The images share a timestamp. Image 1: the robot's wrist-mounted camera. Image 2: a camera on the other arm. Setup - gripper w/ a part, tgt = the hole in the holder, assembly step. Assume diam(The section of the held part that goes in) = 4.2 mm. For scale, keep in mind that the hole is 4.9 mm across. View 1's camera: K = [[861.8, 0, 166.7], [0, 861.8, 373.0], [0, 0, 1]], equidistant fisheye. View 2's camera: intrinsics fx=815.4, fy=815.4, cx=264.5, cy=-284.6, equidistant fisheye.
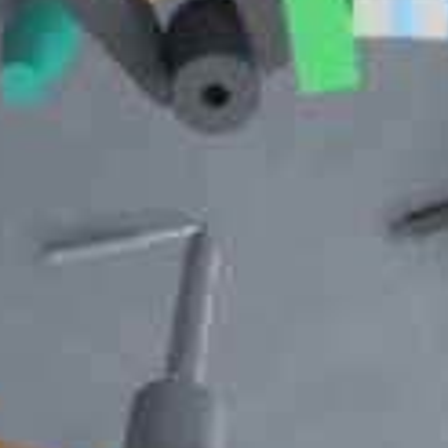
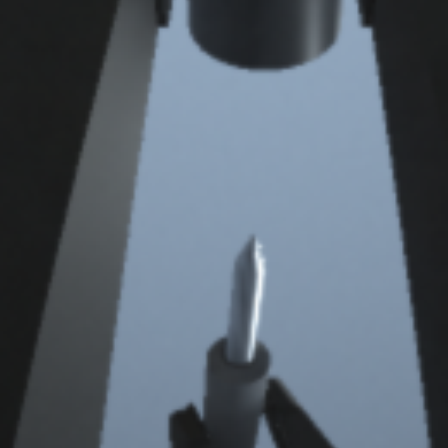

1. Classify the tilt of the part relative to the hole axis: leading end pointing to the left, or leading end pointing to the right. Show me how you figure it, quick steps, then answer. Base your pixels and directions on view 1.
Leading end at (204, 222)
30 mm back along its center line: (181, 386)
If it were straight, that would be at (203, 387)
The difference has a component of 22.2 px to the left
At about 9.22 px/mm, that's 22.2 / 9.22 = 2.4 mm
Its back end leans asin(2.4 / 30) = 5° that way, so its leading end points to the right
Answer: Right
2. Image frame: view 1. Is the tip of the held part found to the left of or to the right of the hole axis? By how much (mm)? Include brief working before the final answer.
Leading end at (204, 222), hole at (214, 95)
Gap along the axis ≈ 36.3 mm
Pushed straight in, it lands at (205, 96)
Its miss has a component of 9.7 px to the left
Scale that way ≈ 5.98 px/mm
Offset = 9.7 / 5.98 = 1.6 mm
Answer: Left, 1.6 mm
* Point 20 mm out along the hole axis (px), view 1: (216, 158)
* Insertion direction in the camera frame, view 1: [0.04, -0.72, 0.69]
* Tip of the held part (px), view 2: (253, 237)
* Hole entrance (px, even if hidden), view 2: (264, 24)
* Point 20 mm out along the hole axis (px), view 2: (264, 153)
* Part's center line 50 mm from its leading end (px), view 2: (233, 402)
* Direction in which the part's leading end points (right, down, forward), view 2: [0.07, -0.96, -0.26]
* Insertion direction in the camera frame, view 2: [0.00, -0.96, -0.29]
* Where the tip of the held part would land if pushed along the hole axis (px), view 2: (250, 27)
